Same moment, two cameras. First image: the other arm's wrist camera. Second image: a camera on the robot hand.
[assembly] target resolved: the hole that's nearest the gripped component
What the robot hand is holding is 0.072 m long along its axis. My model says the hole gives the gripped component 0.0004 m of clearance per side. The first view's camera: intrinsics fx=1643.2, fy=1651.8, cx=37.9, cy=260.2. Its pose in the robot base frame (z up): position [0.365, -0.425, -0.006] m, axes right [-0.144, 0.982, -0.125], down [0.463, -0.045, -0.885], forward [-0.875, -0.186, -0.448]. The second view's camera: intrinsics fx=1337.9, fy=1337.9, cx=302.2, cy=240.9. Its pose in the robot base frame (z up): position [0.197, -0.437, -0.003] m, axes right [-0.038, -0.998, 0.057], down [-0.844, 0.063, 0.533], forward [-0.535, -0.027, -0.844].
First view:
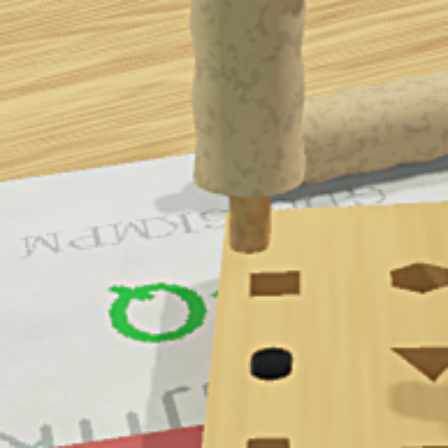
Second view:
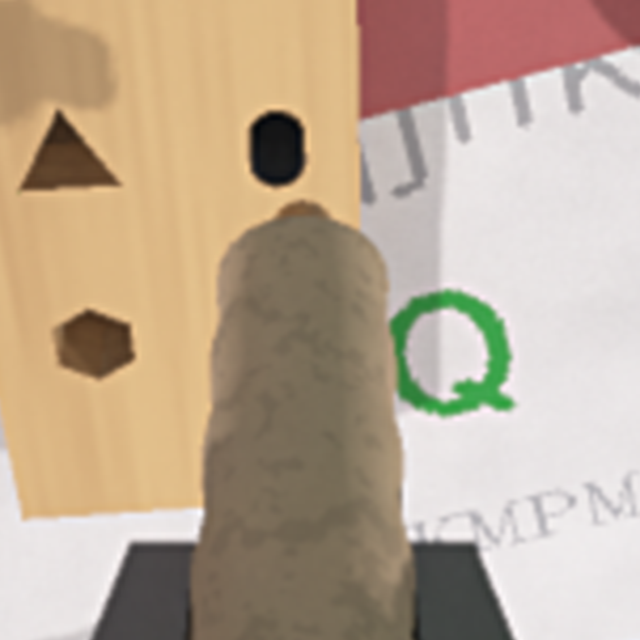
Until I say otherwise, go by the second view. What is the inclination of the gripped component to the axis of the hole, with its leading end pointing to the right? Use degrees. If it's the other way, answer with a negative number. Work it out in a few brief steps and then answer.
Leading end at x=302, y=238
50 mm back along its center line: x=302, y=578
If it were straight, that would be at x=337, y=559
The difference has a component of 36.0 px to the left
At about 12.07 px/mm, that's 36.0 / 12.07 = 3.0 mm
Its tail end leans asin(3.0 / 50) = 3° that way, so its leading end points to the right
=> 3
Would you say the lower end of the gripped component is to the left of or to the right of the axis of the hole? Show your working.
Leading end at x=302, y=238, hole at x=277, y=149
Gap along the axis ≈ 25.4 mm
Pushed straight in, it lands at x=291, y=134
Its miss has a component of 15.9 px to the right
Scale that way ≈ 7.66 px/mm
Offset = 15.9 / 7.66 = 2.1 mm
=> right
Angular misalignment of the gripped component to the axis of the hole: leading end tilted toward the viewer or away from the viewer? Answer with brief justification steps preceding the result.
Leading end at x=302, y=238
50 mm back along its center line: x=302, y=578
If it were straight, that would be at x=337, y=559
The difference has a component of 16.7 px away from the viewer
At about 8.61 px/mm, that's 16.7 / 8.61 = 1.9 mm
Its tail end leans asin(1.9 / 50) = 2° that way, so its leading end points toward the viewer
=> toward
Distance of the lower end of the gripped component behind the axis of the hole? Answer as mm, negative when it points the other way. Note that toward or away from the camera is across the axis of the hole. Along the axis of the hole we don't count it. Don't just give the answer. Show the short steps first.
The second view: leading end at x=302, y=238, hole at x=277, y=149
The first view: leading end at x=249, y=240, hole at x=271, y=363
Let g be the gap along the axis, d the offset away from the second view's camera, and s the offset to the right in the second view
s ≈ 2.1 mm
In the second view it looks 10.3 mm out along the axis: 0.48 g + 0.88 d - 0.01 s = 10.3
In the first view it looks 20.8 mm out along the axis: 0.86 g + 0.51 d + 0.01 s = 20.8
Solving: g = 25.4 mm, d = -2.1 mm
=> -2.1
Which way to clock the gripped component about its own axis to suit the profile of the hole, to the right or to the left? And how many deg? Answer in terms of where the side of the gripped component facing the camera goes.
left, 2°
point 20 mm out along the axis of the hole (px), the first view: x=264, y=263
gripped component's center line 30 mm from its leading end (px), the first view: x=248, y=71
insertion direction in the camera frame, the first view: [0.12, 0.89, 0.45]
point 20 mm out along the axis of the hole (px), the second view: x=283, y=229
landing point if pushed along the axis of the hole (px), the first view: x=259, y=370
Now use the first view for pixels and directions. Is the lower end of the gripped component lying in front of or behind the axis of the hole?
in front
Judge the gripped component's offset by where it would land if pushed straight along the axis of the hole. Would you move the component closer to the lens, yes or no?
No
